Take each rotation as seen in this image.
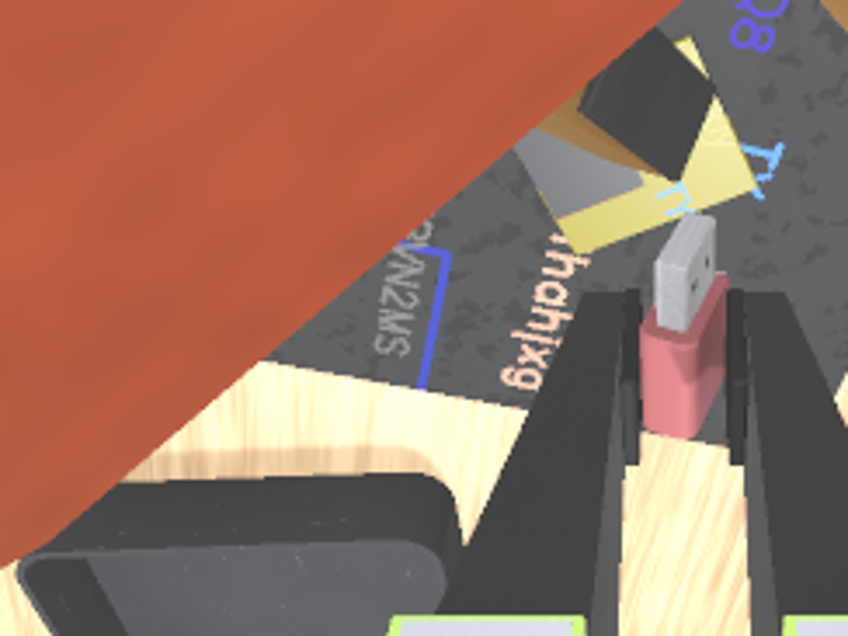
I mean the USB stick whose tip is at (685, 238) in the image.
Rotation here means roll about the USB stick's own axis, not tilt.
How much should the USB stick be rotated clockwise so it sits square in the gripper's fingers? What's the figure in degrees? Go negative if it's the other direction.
-20
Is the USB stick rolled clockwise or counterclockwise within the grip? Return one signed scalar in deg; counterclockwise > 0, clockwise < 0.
-20
